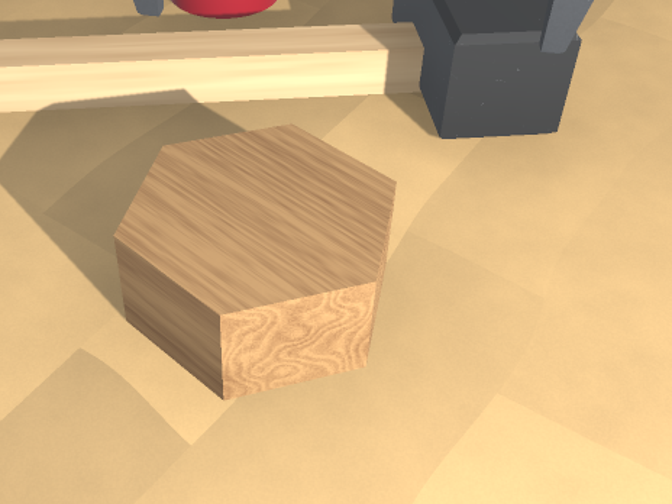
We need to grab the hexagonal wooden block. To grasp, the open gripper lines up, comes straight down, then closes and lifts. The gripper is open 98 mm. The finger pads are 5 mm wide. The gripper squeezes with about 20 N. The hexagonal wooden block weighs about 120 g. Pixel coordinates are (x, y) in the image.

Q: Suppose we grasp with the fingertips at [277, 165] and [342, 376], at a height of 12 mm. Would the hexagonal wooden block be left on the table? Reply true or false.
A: false
